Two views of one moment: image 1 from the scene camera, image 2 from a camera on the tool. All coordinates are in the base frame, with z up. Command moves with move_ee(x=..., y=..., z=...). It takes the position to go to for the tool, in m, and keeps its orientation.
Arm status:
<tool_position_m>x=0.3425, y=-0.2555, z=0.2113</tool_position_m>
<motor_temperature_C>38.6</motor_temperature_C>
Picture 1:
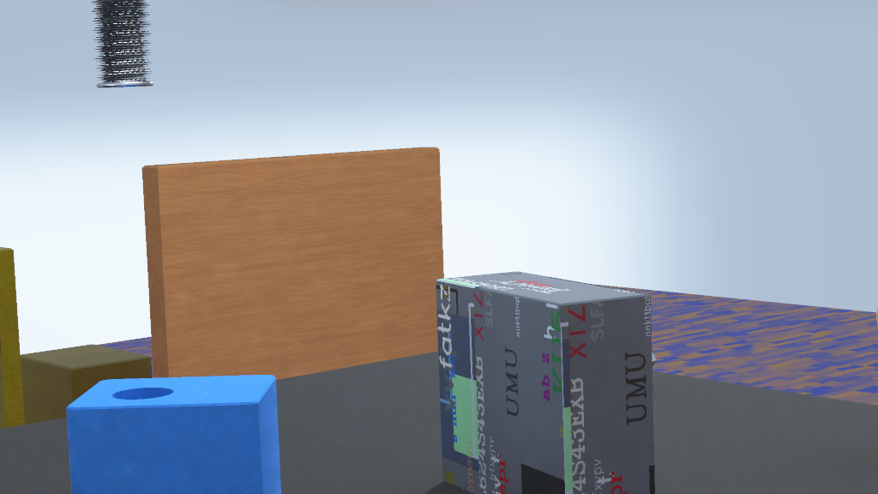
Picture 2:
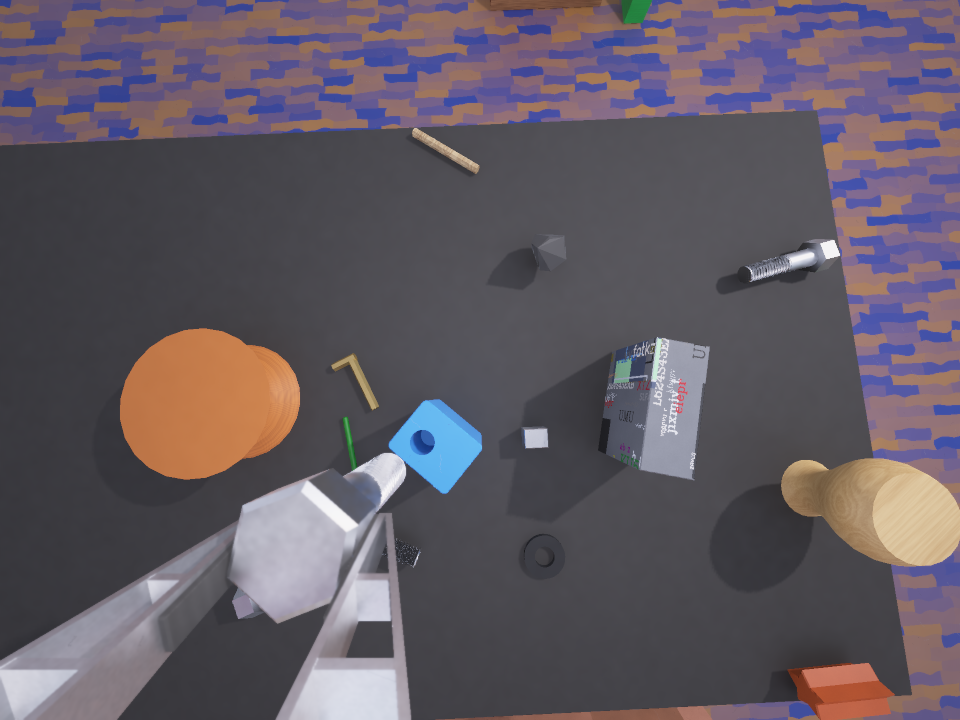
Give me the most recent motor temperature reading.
38.6 C
